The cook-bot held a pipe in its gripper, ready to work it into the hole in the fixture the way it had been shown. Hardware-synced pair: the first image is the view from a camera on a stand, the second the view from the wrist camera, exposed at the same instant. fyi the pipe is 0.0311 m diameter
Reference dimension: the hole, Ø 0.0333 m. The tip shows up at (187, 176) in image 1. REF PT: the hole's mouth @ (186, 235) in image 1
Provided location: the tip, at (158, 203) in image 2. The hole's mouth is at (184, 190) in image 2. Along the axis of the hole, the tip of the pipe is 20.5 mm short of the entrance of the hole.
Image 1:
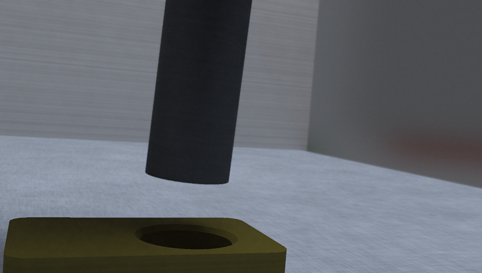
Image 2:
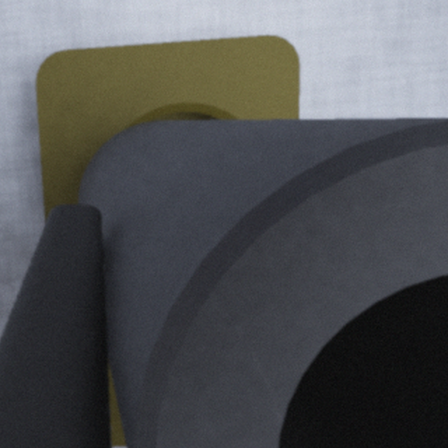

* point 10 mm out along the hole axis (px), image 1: (188, 208)
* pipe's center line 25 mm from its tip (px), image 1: (195, 109)
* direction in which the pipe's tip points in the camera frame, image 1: [-0.13, 0.99, 0.06]
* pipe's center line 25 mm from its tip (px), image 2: (178, 219)
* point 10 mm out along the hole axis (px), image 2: (190, 197)
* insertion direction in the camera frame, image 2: [0.05, -0.26, 0.96]
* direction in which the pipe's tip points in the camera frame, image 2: [0.02, -0.22, 0.98]
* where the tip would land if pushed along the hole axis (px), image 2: (149, 189)
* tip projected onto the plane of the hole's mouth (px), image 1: (183, 230)
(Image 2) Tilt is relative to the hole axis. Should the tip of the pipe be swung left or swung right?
It should be swung right.
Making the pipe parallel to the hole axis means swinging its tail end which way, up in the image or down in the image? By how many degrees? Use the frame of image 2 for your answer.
2.7° down
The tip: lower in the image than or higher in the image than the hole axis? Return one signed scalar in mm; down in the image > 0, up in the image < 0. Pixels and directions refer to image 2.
-0.2
